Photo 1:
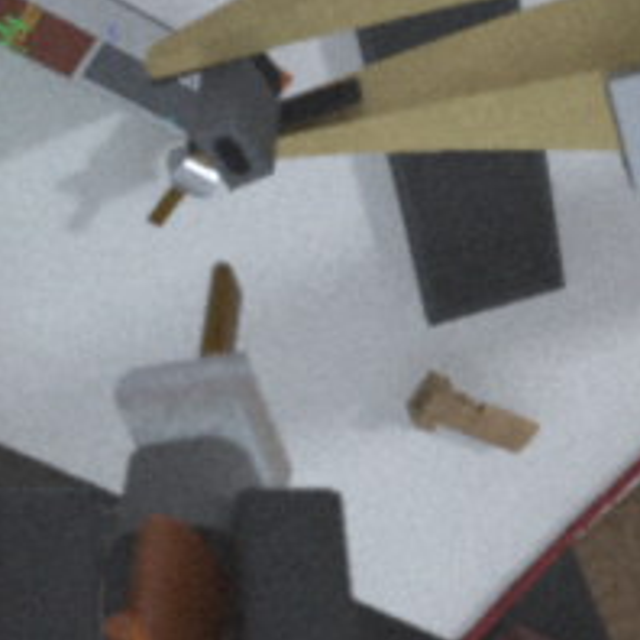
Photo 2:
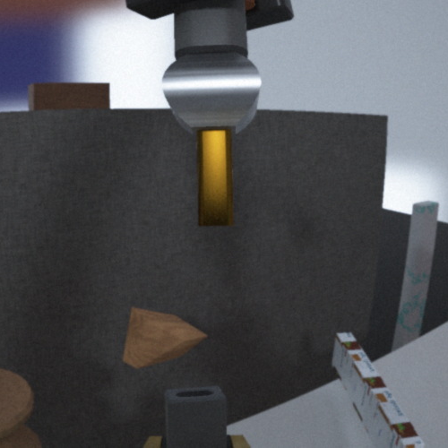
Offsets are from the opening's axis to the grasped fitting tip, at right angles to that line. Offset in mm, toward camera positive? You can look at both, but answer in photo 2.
3.3 mm
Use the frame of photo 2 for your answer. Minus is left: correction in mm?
-4.1 mm
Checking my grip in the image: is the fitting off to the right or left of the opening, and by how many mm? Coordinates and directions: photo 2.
Right, 4.1 mm
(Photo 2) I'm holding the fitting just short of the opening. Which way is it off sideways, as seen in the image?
Right.
